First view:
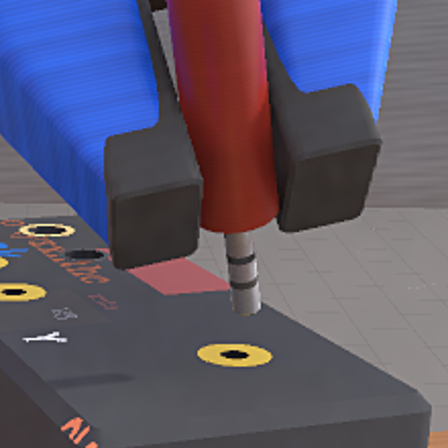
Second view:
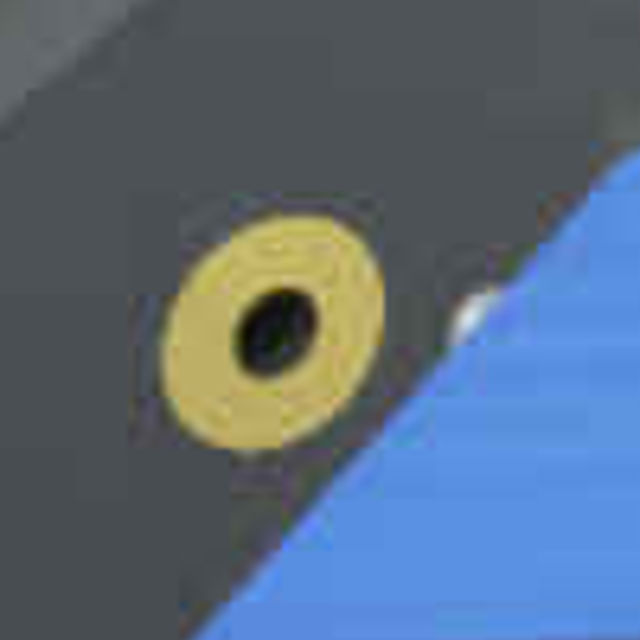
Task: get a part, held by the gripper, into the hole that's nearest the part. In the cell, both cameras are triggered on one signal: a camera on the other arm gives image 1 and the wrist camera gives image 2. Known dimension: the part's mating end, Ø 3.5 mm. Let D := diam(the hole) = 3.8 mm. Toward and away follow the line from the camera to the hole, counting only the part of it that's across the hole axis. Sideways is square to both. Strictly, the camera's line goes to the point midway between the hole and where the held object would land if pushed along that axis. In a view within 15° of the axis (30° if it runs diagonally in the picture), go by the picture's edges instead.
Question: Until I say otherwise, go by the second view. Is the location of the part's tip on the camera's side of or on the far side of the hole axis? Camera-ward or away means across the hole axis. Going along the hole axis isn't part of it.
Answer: far side

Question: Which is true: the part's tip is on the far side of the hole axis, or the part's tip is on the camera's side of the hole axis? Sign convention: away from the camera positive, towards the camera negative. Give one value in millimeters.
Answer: +2

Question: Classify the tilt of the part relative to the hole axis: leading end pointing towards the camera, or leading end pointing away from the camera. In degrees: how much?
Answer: 17° towards
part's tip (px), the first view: (246, 310)
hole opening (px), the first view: (234, 355)
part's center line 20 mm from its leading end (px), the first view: (231, 167)
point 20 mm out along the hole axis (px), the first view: (242, 203)
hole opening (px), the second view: (276, 333)
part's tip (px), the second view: (470, 327)
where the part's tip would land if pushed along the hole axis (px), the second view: (376, 266)
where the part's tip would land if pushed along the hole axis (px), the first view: (243, 366)
